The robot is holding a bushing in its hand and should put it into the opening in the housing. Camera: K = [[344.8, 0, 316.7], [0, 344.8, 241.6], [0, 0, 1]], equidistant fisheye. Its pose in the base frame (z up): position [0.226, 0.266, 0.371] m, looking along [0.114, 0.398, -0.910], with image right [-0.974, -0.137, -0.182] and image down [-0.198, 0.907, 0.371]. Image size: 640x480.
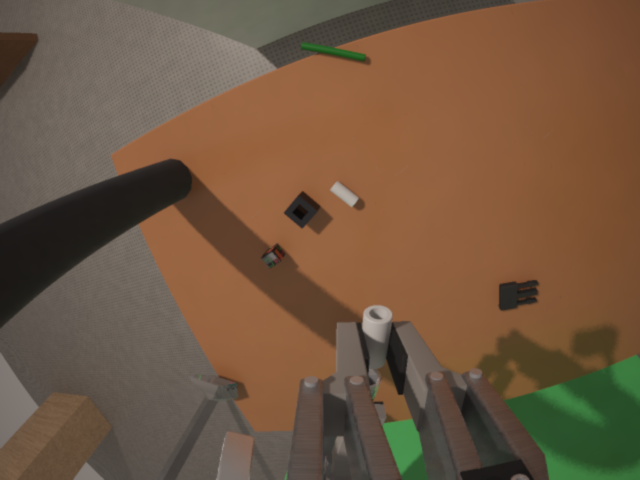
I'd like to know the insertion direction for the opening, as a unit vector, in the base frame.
[0.00, 1.00, -0.05]

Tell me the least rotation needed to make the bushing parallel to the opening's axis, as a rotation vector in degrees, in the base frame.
[2, 0, -7]

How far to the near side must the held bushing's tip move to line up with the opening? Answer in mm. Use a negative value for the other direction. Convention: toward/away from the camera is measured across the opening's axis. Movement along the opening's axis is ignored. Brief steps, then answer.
Tip at [372, 359], opening at [365, 375]
Gap along the axis ≈ 11.8 mm
Pushed straight in, it lands at [367, 374]
Its miss has a component of 1.1 px to the far side
Scale that way ≈ 1.36 px/mm
Offset = 1.1 / 1.36 = 0.8 mm
So: 0.8

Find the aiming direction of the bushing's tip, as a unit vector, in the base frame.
[-0.13, 0.99, -0.08]

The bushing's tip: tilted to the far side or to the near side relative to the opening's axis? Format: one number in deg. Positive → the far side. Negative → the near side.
3

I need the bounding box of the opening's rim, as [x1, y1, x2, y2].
[353, 366, 378, 385]

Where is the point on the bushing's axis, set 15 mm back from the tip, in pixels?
[375, 337]

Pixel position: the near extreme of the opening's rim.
[362, 384]

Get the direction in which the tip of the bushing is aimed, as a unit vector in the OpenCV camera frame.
[0.00, 0.89, 0.45]

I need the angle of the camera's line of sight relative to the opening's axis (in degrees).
44

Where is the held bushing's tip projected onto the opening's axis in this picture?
[370, 360]

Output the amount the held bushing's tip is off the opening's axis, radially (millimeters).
1.0
